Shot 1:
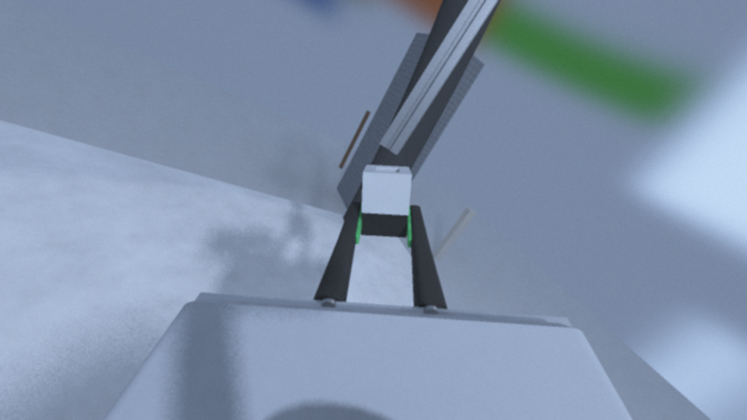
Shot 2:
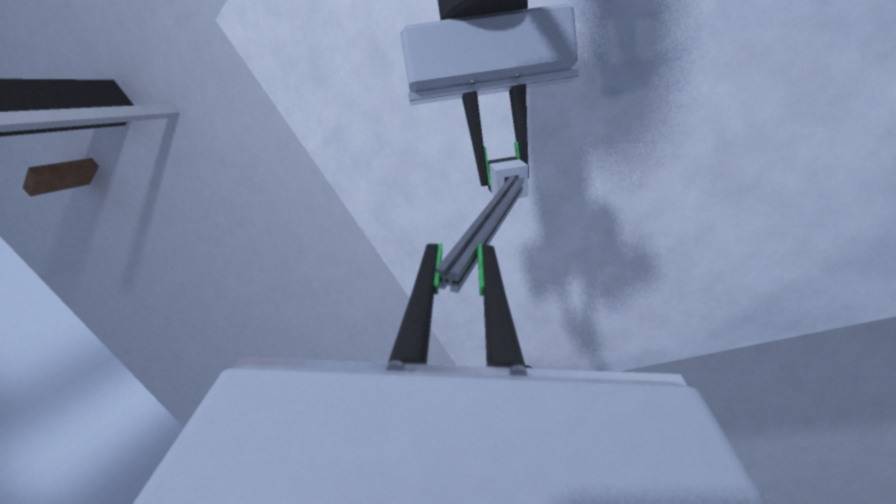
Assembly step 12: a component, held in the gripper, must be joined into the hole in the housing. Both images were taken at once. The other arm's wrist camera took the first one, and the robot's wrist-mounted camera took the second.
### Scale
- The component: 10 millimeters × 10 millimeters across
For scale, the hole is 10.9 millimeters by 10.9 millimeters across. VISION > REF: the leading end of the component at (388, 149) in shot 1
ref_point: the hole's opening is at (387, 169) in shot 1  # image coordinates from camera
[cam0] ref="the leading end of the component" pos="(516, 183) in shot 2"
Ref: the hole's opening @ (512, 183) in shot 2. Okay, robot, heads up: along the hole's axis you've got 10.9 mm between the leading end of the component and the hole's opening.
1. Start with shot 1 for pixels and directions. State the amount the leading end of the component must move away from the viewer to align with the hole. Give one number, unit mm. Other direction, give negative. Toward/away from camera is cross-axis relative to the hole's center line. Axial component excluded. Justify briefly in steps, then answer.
Shot 1: tip at (388, 149), hole at (387, 169)
Shot 2: tip at (516, 183), hole at (512, 183)
Let g be the gap along the axis, d the offset away from shot 1's camera, and s the offset to the right in shot 1
s ≈ 0.1 mm
In shot 1 it looks 10.3 mm out along the axis: 0.99 g + 0.16 d = 10.3
In shot 2 it looks -1.9 mm across the axis (down is positive): 0.65 d + 0.76 s = -1.9
Solving: g = 10.9 mm, d = -3.0 mm
So: 3.0
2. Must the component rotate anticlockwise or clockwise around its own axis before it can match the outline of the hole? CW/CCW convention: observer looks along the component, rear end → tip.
Anticlockwise
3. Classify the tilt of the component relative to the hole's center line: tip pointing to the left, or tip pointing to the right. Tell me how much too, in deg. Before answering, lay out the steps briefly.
Tip at (388, 149)
50 mm back along its center line: (448, 55)
If it were straight, that would be at (395, 36)
The difference has a component of 54.7 px to the right
At about 2.2 px/mm, that's 54.7 / 2.2 = 24.9 mm
Its rear end leans asin(24.9 / 50) = 30° that way, so its tip points to the left
So: 30° left
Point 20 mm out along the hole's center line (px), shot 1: (389, 130)
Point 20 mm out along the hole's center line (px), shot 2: (520, 191)
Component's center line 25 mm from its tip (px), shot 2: (507, 196)
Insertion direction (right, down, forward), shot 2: [-0.12, -0.45, 0.88]
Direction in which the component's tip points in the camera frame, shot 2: [0.38, -0.49, 0.78]
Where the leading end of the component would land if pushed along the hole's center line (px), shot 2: (512, 179)
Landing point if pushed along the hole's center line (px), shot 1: (387, 170)
